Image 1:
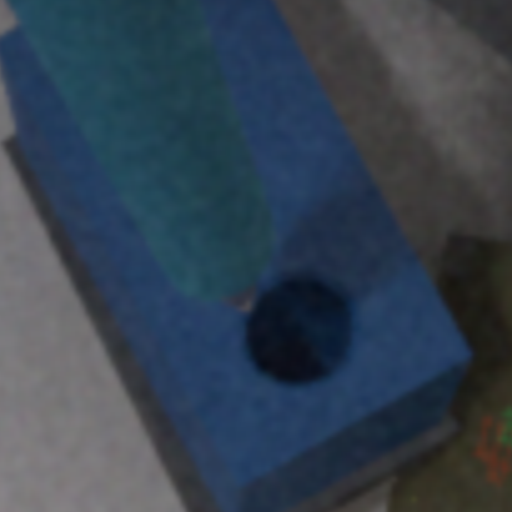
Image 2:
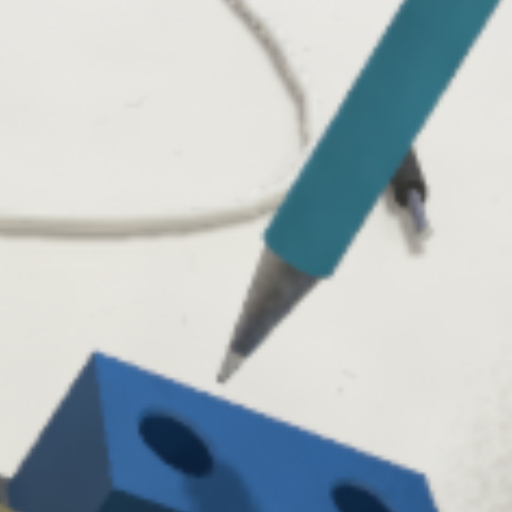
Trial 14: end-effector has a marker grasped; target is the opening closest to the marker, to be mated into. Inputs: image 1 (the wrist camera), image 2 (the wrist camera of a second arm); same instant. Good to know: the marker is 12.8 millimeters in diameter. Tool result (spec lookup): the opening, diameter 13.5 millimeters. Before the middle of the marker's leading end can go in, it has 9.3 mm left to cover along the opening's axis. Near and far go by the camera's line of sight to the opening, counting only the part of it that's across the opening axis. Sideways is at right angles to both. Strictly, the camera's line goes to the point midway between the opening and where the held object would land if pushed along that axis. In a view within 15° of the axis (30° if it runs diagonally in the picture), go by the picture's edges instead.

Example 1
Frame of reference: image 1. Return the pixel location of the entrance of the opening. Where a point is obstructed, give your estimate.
[299, 329]
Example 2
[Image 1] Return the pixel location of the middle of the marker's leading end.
[245, 305]
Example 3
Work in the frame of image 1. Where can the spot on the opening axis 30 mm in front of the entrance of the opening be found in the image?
[312, 239]
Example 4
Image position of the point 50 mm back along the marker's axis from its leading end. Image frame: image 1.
[177, 156]
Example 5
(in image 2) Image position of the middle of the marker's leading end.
[219, 382]
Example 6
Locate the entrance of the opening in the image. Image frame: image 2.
[178, 441]
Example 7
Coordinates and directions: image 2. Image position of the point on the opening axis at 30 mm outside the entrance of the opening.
[273, 302]
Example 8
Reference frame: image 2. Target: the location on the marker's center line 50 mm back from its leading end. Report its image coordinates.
[375, 125]
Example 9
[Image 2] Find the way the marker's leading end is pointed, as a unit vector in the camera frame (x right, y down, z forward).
[-0.47, 0.86, 0.20]
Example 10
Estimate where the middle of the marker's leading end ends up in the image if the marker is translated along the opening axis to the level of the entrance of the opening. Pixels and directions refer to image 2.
[191, 423]
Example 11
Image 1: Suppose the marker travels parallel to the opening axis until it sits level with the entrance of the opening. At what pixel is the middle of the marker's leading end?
[244, 330]
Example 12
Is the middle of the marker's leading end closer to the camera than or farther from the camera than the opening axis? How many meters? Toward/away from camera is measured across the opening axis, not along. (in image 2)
Farther, 0.007 m
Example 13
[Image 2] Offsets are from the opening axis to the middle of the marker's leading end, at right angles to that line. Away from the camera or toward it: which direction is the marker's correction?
Toward the camera.
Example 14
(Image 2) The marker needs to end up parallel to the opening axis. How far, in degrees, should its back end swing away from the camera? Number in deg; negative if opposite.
-8.1
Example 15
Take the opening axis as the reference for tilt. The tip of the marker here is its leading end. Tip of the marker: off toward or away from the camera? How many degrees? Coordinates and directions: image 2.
Toward, 8.1°
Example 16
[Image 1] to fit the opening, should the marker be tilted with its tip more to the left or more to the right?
left
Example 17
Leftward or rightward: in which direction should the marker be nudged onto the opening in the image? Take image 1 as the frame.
Rightward
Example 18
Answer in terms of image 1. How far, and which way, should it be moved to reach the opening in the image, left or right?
7 mm right
